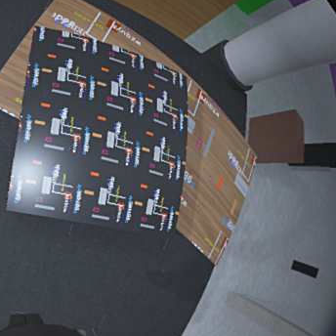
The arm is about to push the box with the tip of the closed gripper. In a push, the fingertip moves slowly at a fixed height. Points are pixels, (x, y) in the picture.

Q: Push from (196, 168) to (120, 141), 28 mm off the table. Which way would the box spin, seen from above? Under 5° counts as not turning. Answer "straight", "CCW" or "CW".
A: straight
